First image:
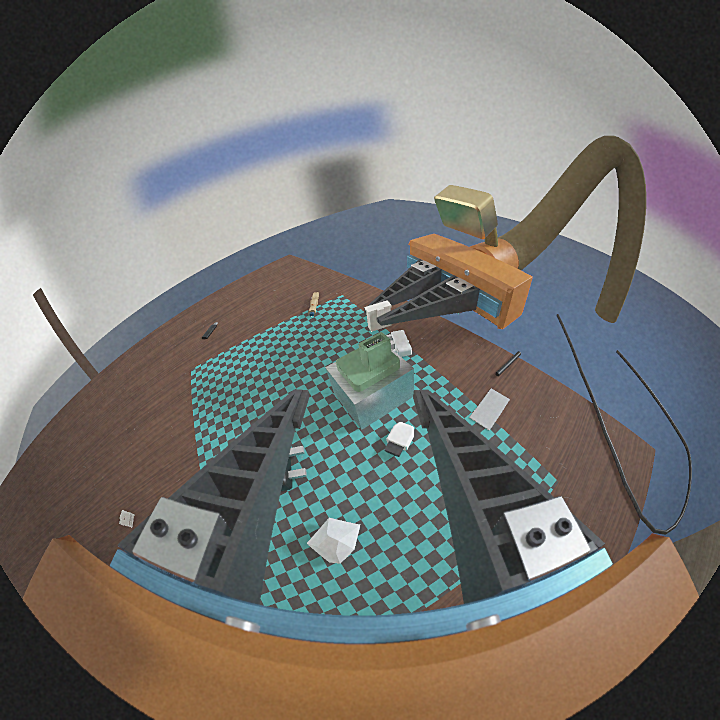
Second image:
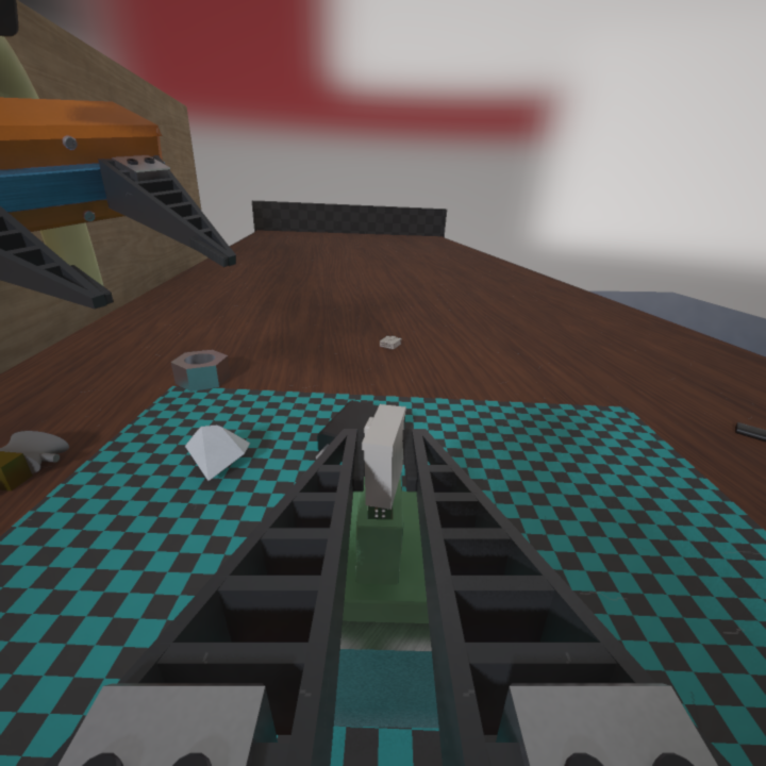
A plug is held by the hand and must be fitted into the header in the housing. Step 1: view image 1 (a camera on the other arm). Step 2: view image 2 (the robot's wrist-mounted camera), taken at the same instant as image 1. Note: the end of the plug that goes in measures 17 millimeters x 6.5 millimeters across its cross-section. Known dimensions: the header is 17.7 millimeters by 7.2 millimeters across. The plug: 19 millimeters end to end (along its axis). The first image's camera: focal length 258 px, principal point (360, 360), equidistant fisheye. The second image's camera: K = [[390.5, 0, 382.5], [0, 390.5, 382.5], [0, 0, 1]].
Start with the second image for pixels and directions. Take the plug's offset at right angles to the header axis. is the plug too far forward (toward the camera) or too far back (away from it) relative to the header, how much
too far forward, 7 mm
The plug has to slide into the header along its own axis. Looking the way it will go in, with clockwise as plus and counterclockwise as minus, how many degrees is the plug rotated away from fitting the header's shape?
+12°
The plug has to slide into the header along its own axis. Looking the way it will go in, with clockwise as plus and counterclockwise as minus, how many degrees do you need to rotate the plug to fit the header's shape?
-12°
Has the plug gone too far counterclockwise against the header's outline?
No
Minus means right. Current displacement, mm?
-1 mm
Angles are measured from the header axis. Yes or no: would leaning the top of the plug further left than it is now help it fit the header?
no
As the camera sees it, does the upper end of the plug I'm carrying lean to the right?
No
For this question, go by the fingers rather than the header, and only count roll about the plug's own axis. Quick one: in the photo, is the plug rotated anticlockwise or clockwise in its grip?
It's rotated clockwise in its grip.
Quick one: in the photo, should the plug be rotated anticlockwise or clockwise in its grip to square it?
It should be rotated anticlockwise in its grip.
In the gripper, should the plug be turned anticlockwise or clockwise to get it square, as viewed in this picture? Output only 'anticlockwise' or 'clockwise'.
anticlockwise
